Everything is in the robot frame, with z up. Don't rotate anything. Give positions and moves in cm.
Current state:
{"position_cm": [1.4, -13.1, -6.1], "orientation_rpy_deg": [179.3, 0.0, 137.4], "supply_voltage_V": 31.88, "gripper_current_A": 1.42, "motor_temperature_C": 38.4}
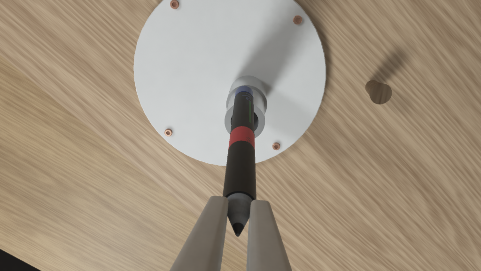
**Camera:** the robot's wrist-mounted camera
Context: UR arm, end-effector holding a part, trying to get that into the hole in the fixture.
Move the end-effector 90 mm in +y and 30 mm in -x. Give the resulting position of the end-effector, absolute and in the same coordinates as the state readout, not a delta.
[-1.6, -4.1, -6.1]
